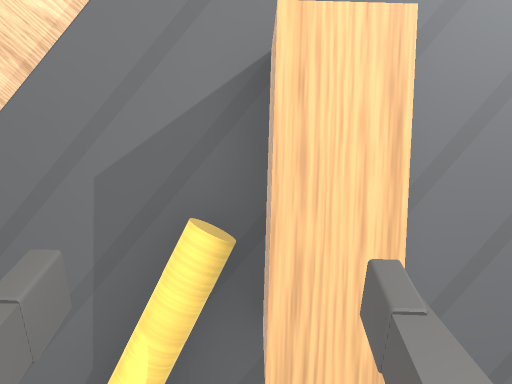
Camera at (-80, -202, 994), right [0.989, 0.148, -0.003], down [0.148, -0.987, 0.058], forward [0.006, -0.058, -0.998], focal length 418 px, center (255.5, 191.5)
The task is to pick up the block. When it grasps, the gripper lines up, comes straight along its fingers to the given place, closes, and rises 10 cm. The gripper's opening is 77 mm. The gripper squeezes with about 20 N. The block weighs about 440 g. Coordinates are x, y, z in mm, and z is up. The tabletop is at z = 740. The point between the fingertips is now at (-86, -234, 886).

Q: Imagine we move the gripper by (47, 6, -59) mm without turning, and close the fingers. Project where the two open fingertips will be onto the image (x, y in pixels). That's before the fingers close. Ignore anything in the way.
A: (251, 242) and (443, 248)

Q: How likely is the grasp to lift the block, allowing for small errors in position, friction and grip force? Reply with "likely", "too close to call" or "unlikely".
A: unlikely

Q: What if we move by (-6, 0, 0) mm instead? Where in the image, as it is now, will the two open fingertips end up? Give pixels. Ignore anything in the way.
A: (43, 276) and (339, 284)

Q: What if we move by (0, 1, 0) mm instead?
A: (68, 276) and (363, 284)

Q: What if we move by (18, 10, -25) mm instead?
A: (162, 237) and (404, 244)

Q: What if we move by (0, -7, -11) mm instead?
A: (81, 294) and (349, 302)

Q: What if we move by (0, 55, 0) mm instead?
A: (94, 67) and (398, 76)

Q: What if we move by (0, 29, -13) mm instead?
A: (100, 168) and (368, 175)
